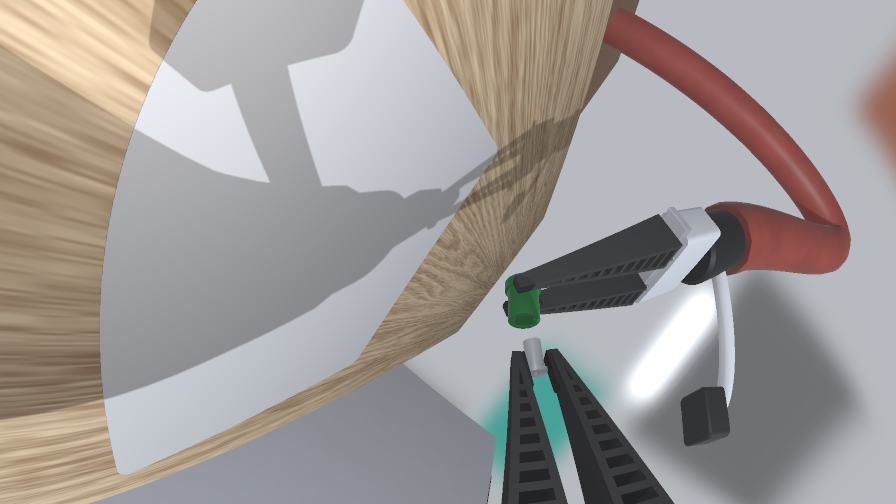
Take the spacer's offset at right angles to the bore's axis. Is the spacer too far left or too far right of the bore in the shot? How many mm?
Right, 3.4 mm

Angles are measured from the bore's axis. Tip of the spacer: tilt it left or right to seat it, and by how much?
Right by 5°

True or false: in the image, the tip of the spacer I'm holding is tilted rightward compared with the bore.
False
